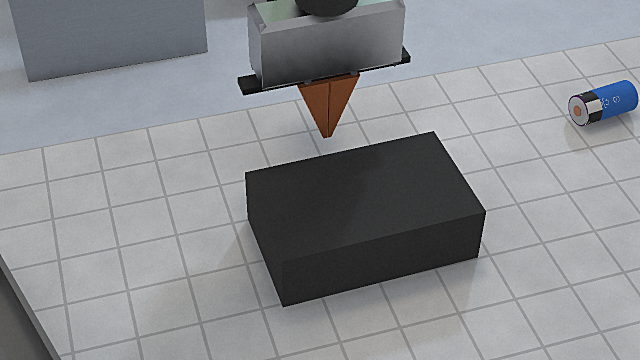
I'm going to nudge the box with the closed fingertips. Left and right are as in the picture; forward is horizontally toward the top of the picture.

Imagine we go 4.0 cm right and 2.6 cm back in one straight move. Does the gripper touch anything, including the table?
Yes
